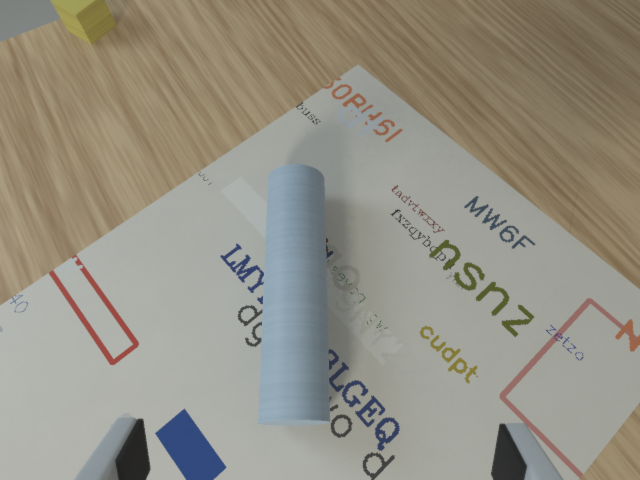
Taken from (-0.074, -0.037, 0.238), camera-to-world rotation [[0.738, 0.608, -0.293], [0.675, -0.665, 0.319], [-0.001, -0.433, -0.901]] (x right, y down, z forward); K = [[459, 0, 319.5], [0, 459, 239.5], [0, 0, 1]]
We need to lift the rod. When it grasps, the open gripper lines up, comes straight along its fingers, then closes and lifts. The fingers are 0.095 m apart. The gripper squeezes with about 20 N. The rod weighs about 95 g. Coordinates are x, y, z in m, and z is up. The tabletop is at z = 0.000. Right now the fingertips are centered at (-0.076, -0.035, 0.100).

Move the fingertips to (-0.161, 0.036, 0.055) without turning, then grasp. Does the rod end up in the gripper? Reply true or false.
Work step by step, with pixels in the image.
Open fingertips: (186, 191) and (391, 193)
Their height above the table: 0.055 m
Way in: clear.
Between the pads: nothing. They close 0.024 m short of it.
Answer: false
